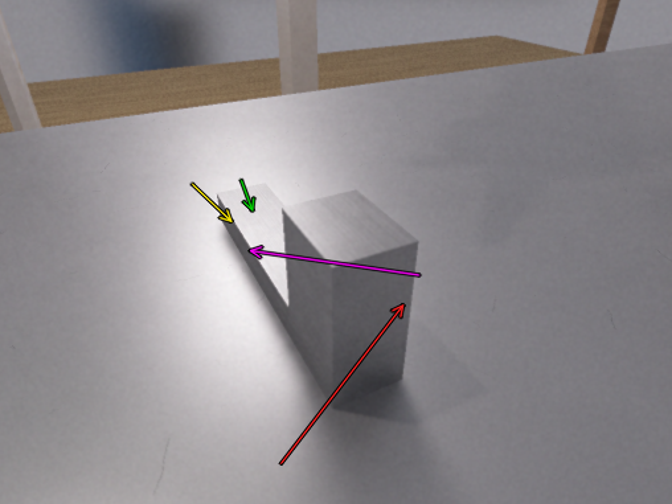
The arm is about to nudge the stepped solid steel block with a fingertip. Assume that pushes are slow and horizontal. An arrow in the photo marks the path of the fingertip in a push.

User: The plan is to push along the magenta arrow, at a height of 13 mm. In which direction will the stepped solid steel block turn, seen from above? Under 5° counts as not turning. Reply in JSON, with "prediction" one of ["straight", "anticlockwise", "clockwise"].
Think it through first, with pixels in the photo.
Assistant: The push goes from (419, 275) to (250, 250).
In the photo, it goes mostly left.
The center of mass is at (308, 270). Projected to the push's height, it's at (308, 282).
The push's line passes above the center of mass.
Pushing left, above the center of mass, turns it counterclockwise.
Answer: {"prediction": "anticlockwise"}
